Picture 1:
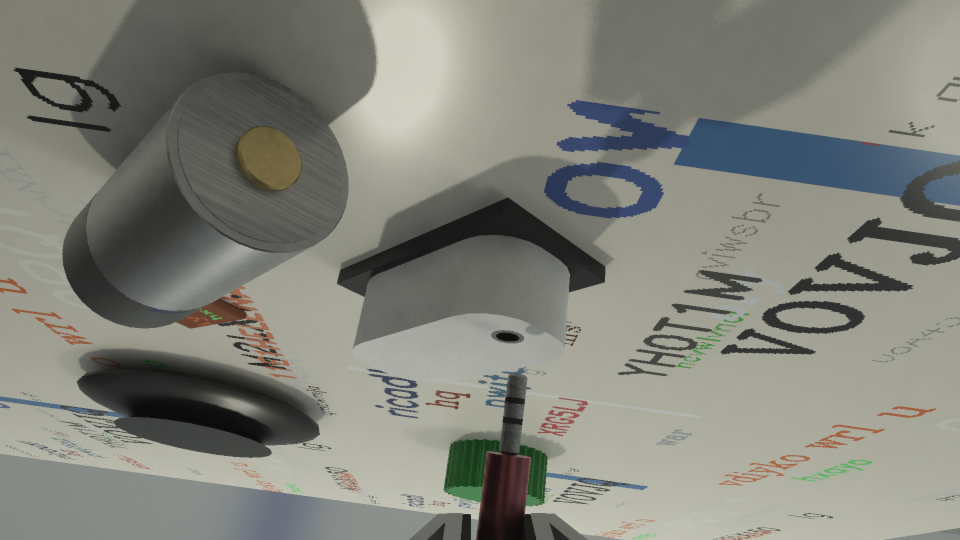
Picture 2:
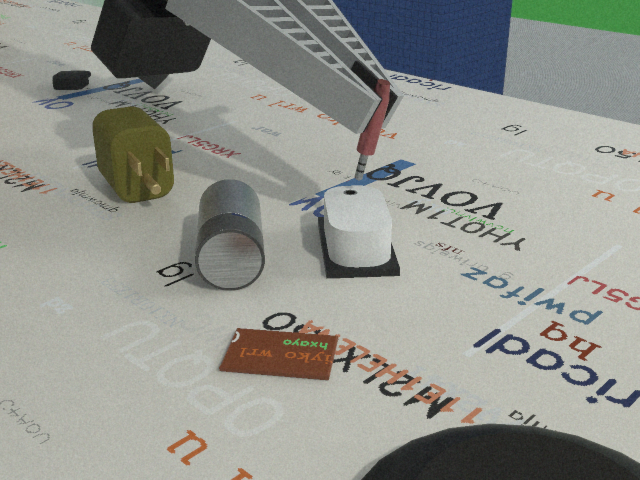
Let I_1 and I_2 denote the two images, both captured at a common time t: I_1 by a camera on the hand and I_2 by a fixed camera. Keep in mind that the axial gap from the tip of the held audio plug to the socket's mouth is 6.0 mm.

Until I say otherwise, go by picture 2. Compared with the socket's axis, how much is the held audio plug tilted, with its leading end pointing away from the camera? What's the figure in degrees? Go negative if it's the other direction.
10
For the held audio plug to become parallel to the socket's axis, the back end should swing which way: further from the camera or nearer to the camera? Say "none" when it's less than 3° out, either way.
further
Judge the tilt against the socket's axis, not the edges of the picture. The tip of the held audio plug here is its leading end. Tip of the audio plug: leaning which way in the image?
Left
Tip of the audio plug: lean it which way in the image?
Right
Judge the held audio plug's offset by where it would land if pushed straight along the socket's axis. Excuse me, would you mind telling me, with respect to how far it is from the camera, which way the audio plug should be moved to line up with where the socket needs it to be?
Nearer the camera
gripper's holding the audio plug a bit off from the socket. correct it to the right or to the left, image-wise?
to the left
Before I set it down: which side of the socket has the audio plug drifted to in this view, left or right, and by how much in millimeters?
Right, 3.2 millimeters
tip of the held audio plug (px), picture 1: (518, 374)
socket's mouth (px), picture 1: (507, 336)
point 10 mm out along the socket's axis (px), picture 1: (501, 390)
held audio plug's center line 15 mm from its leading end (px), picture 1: (508, 460)
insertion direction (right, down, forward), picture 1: [0.12, -0.88, 0.46]
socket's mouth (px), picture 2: (350, 192)
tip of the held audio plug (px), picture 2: (358, 178)
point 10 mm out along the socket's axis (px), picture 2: (350, 170)
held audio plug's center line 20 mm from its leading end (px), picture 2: (368, 138)
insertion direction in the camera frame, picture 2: [0.00, 0.90, 0.44]
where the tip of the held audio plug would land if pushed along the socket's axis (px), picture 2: (357, 191)
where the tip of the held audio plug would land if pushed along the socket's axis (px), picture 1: (521, 342)
